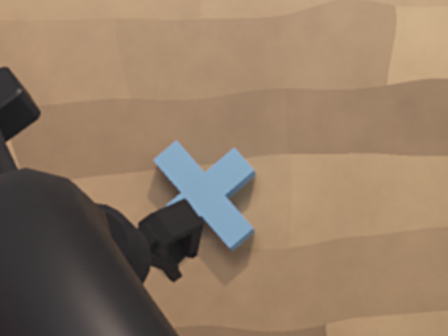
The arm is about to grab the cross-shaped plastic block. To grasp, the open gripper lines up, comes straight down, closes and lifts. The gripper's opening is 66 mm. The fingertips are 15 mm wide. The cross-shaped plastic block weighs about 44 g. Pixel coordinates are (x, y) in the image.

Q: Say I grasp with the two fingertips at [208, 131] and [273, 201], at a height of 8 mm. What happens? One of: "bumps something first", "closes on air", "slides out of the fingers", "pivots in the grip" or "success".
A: success
